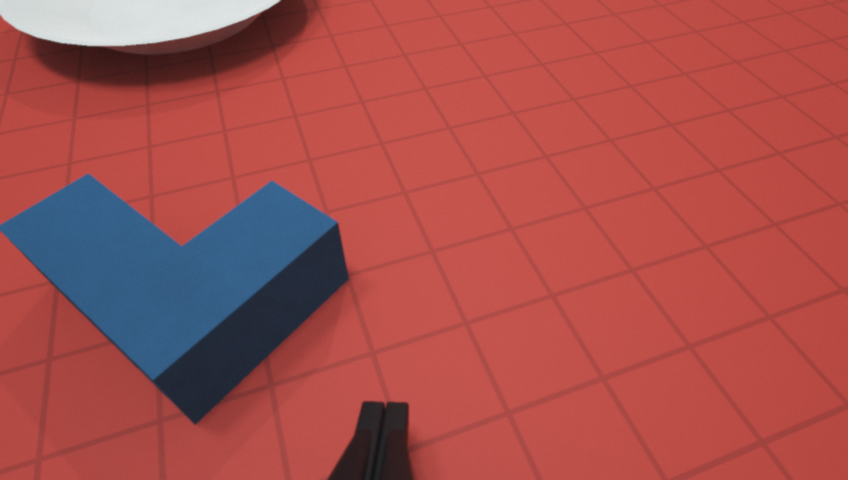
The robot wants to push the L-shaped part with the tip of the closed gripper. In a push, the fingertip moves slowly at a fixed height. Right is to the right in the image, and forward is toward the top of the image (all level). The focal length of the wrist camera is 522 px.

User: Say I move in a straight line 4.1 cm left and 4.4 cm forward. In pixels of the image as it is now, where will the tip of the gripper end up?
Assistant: (251, 267)

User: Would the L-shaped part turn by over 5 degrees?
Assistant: Yes
